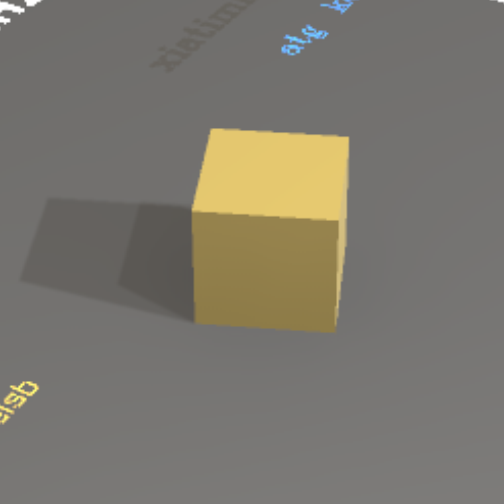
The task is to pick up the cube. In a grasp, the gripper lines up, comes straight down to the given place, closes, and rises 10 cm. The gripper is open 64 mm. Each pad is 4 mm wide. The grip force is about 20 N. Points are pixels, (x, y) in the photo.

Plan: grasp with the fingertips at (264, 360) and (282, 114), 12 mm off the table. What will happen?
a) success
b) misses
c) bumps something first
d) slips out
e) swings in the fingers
a
